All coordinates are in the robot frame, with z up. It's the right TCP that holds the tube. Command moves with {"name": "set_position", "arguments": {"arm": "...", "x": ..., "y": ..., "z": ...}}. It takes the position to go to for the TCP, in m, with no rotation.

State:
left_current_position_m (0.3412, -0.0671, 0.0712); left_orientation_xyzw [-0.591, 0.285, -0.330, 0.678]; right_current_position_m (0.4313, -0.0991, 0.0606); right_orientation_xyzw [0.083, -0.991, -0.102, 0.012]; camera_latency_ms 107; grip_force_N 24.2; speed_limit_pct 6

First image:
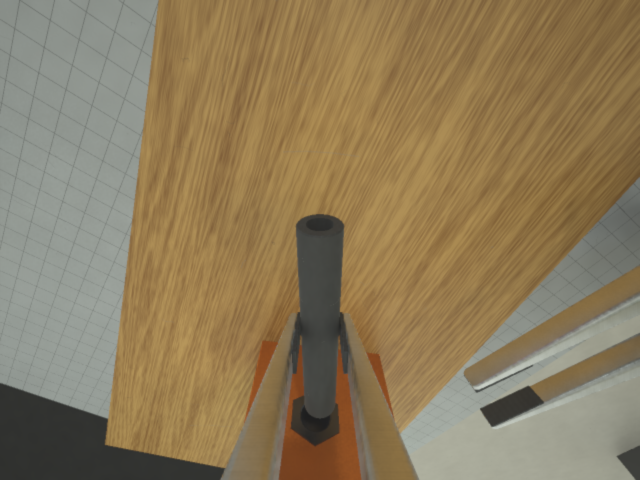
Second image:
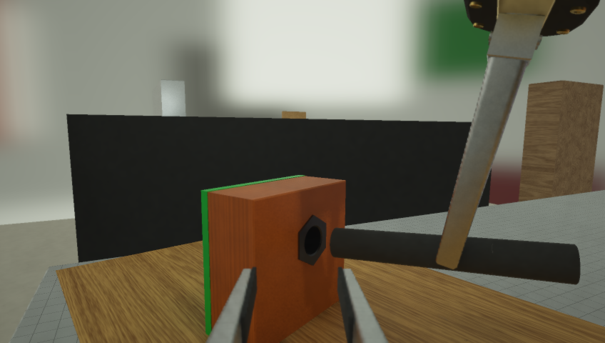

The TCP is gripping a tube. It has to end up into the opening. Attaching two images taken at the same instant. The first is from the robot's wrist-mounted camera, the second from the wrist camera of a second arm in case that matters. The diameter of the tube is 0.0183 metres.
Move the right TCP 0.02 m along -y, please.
{"name": "set_position", "arguments": {"arm": "right", "x": 0.4313, "y": -0.1191, "z": 0.0606}}
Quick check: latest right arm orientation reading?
[0.083, -0.991, -0.102, 0.012]
